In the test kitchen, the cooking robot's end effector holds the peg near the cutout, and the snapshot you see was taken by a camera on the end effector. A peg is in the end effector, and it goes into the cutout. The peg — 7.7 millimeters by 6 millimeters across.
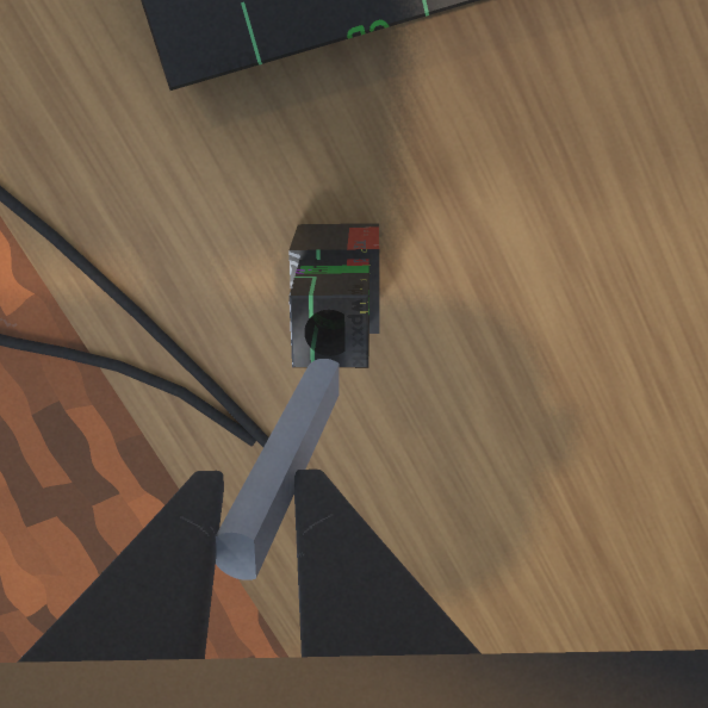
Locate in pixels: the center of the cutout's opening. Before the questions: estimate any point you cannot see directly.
(329, 333)
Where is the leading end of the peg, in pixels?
(326, 377)
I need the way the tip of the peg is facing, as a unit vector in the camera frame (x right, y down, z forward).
[0.28, -0.43, 0.86]
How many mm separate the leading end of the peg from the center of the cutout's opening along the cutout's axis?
4 mm
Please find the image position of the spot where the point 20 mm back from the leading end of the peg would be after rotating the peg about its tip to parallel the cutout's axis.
(319, 433)
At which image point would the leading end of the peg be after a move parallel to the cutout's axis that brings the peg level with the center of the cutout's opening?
(327, 369)
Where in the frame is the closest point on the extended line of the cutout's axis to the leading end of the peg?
(328, 341)
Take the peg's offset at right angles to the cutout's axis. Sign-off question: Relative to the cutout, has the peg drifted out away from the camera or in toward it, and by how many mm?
Out away from the camera, 7 mm
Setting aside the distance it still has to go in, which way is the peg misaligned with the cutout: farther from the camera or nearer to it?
Farther
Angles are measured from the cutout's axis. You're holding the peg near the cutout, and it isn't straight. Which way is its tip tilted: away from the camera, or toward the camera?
toward
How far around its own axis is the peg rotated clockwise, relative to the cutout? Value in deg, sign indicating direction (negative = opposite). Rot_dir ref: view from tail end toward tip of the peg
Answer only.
2.1
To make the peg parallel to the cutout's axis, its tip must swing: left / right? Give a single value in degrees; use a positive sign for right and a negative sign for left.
-10.4
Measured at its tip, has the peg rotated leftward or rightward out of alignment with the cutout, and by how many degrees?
Rightward, 10.4°
